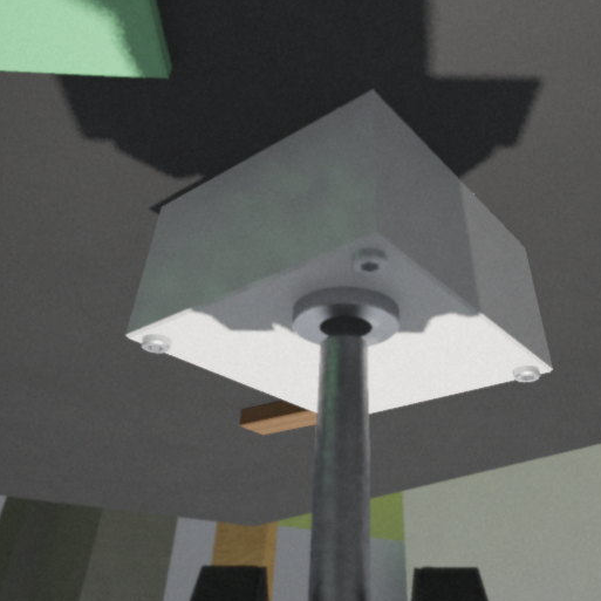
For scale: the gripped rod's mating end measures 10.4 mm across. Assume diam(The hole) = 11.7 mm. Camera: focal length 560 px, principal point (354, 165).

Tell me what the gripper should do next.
It's lined up and straight, so push it straight in.
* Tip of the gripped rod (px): (344, 338)
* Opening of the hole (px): (345, 327)
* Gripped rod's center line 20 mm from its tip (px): (342, 438)
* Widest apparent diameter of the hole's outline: 53 px
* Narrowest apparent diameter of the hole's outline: 23 px
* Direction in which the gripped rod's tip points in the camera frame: [0.00, -0.76, 0.65]
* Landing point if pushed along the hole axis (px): (344, 327)
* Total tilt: 0°
